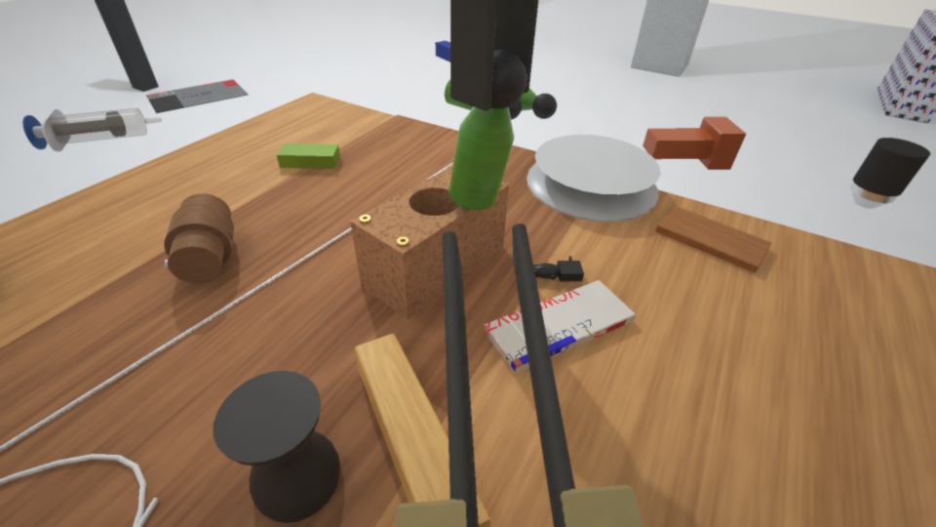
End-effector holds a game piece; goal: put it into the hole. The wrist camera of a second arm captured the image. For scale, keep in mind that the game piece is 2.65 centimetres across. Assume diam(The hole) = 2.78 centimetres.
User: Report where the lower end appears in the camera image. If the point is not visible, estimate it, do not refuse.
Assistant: (473, 192)
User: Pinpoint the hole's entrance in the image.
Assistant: (434, 201)
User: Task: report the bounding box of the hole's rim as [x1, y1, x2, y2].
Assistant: [409, 187, 459, 215]
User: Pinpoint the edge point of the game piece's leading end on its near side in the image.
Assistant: (473, 210)
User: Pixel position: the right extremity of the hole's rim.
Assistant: (459, 201)
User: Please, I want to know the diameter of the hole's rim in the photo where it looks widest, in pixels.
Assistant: 51
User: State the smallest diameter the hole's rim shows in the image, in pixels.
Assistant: 28
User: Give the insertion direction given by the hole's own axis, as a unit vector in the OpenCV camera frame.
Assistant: [-0.02, 0.77, 0.64]
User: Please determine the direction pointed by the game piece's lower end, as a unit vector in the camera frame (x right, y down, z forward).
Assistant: [-0.15, 0.60, 0.78]
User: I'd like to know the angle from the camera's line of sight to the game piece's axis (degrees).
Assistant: 46
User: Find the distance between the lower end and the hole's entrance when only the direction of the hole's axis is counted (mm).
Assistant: 5.4
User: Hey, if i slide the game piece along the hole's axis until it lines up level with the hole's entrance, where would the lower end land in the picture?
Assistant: (472, 201)
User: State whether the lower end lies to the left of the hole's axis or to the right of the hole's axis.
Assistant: right
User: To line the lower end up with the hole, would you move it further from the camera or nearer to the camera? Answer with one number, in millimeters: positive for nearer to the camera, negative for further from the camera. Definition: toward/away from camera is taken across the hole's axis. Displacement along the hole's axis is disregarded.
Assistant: 0.2
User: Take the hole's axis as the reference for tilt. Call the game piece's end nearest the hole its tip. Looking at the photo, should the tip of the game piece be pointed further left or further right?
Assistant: It should be pointed further right.
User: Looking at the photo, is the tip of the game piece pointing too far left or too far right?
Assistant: It's pointing too far left.
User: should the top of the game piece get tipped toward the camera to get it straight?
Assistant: no
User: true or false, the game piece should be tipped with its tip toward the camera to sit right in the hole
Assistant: true
